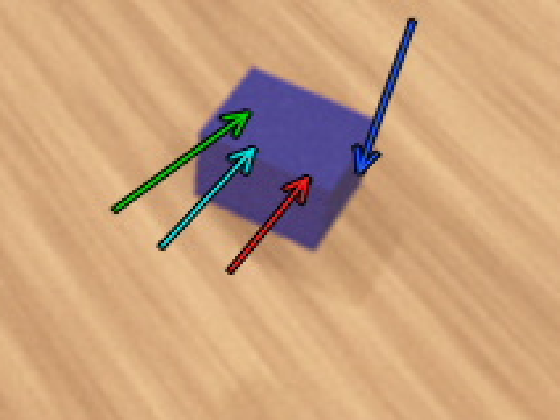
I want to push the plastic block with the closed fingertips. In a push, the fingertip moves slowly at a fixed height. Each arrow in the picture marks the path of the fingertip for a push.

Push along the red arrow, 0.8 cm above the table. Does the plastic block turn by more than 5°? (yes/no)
yes
